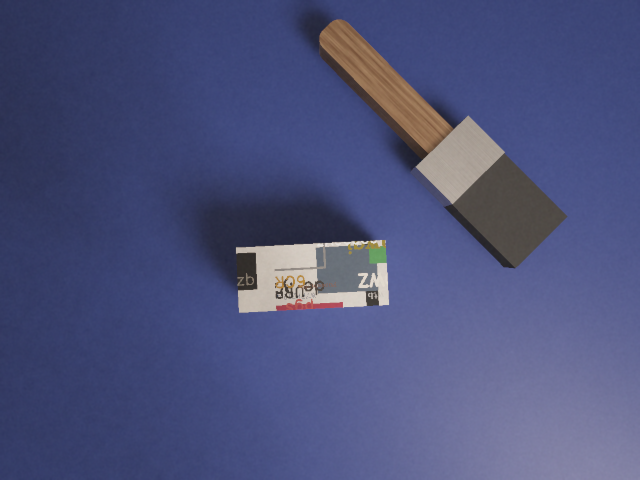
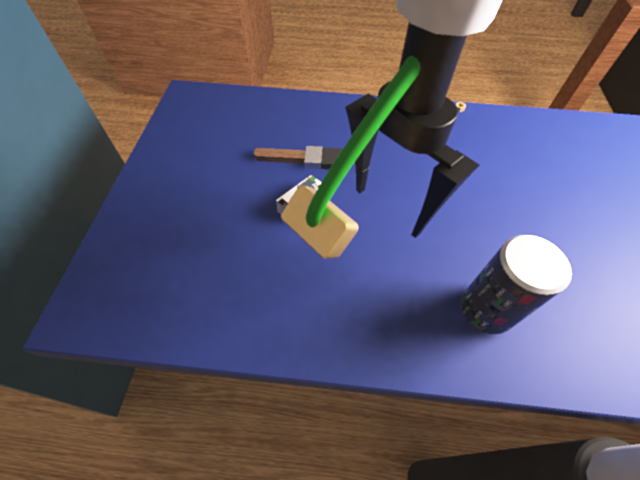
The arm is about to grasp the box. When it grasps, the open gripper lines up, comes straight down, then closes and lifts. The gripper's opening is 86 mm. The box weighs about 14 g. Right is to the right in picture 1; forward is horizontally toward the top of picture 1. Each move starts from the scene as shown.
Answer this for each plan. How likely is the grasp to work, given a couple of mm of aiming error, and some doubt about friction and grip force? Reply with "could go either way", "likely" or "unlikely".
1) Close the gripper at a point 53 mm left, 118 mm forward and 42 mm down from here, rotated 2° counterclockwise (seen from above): likely
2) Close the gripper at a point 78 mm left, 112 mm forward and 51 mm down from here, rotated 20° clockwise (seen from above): unlikely
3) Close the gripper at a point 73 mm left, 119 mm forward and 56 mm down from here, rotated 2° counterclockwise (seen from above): likely
